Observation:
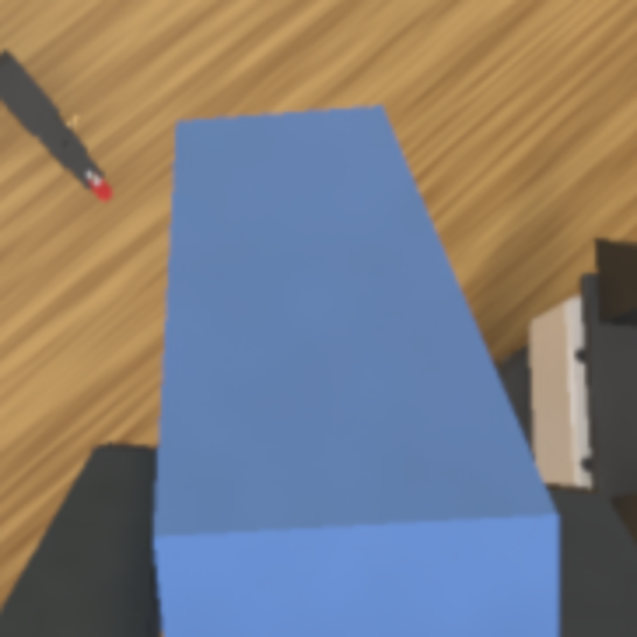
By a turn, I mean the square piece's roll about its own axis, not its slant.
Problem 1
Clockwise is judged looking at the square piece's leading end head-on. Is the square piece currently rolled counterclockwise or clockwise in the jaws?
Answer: Clockwise
